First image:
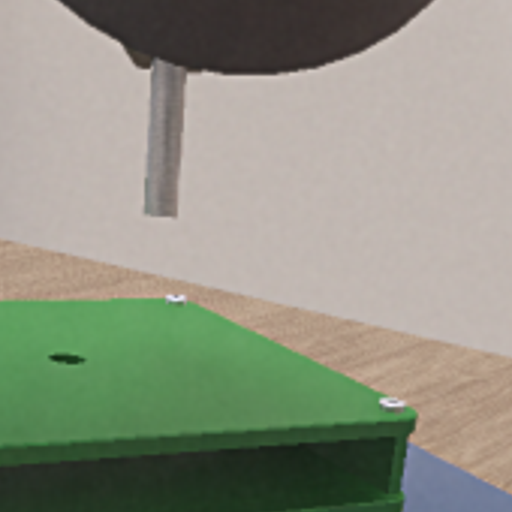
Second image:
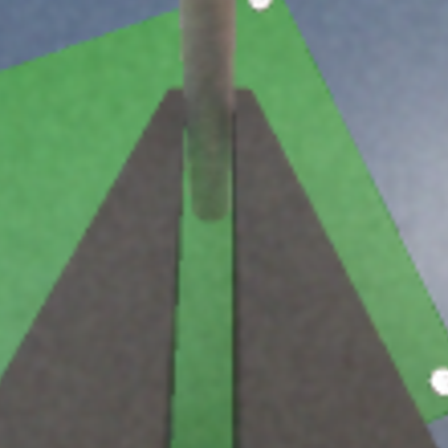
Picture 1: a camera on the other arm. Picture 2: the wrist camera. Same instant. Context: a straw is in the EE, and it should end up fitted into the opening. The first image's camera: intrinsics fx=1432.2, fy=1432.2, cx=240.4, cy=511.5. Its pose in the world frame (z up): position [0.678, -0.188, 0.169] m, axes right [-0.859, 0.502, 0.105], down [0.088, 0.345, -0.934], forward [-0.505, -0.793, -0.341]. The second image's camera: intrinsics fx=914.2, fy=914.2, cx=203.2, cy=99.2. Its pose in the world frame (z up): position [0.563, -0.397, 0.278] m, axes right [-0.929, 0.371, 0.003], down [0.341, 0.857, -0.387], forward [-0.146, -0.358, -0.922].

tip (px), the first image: (160, 216)
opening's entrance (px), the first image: (67, 358)
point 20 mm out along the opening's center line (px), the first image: (74, 258)
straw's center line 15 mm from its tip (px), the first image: (165, 137)
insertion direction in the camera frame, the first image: [-0.11, 0.93, 0.34]
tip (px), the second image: (210, 204)
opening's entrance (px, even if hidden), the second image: (126, 266)
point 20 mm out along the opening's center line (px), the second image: (118, 241)
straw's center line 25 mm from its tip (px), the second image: (209, 138)
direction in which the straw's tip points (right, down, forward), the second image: [0.01, 0.49, 0.87]
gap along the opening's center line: 29 mm
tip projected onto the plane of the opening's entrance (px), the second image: (209, 244)
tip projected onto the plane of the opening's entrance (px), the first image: (148, 358)
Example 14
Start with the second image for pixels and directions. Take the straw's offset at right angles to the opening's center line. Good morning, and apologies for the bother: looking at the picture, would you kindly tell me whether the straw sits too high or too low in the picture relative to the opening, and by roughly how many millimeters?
Too high, by 4 mm
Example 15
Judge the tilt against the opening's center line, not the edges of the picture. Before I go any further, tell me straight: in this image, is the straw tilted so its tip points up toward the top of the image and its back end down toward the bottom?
No
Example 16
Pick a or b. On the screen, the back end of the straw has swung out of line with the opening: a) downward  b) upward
b
